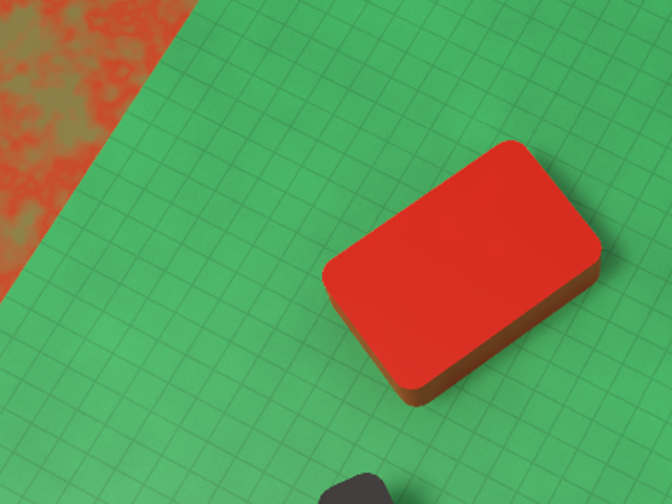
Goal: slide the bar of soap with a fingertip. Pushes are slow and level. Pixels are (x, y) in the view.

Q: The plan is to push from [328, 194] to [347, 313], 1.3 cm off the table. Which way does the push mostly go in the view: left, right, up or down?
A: down

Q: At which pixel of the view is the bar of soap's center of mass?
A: [463, 272]

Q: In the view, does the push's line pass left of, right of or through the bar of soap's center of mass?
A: Left of it

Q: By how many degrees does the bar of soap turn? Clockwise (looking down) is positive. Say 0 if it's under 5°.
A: -28
